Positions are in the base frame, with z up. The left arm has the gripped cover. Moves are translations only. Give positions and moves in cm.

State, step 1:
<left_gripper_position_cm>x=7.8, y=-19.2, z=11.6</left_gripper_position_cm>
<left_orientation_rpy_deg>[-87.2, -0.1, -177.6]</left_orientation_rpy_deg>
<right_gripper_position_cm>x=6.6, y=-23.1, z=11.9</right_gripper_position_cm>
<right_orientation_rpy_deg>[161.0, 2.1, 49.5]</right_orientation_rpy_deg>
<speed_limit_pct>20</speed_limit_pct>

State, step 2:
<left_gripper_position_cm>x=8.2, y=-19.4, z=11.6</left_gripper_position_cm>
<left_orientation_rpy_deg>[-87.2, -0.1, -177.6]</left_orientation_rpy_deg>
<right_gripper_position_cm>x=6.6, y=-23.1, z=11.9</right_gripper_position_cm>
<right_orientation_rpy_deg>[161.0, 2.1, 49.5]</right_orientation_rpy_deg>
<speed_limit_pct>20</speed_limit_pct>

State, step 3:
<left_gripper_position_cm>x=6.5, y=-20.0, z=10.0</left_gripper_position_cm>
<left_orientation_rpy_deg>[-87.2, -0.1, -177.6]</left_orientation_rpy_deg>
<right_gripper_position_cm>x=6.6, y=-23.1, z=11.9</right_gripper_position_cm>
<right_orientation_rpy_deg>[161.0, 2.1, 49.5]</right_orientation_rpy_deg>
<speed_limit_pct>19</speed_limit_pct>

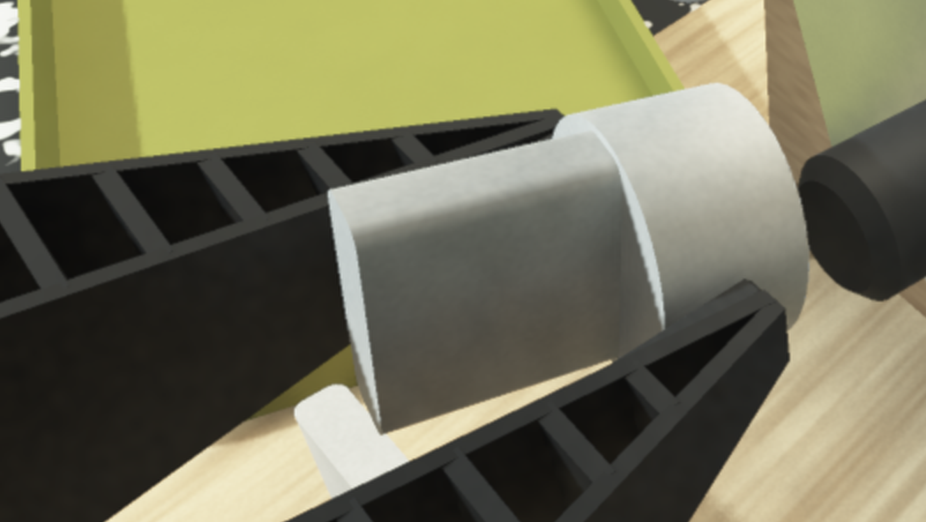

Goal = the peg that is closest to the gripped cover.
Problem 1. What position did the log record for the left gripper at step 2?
x=8.2, y=-19.4, z=11.6
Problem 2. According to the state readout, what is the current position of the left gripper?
x=6.5, y=-20.0, z=10.0
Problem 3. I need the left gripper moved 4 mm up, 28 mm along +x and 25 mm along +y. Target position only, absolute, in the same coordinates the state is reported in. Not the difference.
x=9.3, y=-17.5, z=10.4
